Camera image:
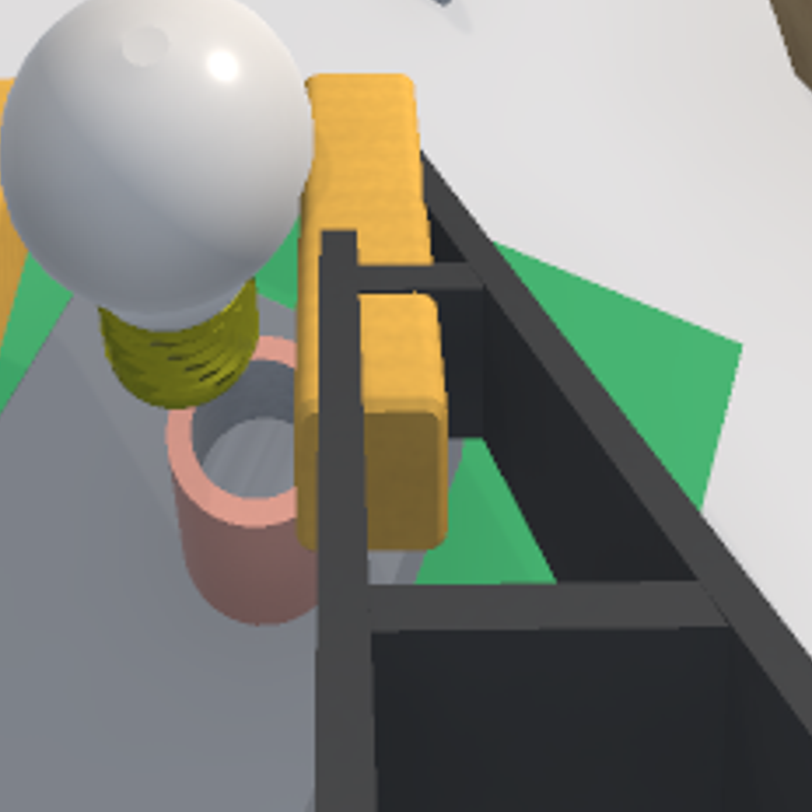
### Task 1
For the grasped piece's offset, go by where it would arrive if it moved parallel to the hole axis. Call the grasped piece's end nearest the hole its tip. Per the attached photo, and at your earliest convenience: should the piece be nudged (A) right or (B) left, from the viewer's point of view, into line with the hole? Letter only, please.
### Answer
A

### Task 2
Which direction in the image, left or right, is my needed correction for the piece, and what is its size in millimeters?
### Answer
Right, 5.6 mm

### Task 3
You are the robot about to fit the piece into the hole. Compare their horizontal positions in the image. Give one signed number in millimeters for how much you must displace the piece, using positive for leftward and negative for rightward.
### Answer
-5.6 mm

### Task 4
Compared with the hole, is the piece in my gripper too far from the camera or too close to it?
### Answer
It's too close to the camera.

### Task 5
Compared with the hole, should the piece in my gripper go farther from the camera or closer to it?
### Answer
It should go farther from the camera.

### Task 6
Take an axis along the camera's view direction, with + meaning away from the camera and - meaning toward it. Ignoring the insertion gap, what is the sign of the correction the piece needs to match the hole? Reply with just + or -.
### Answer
+
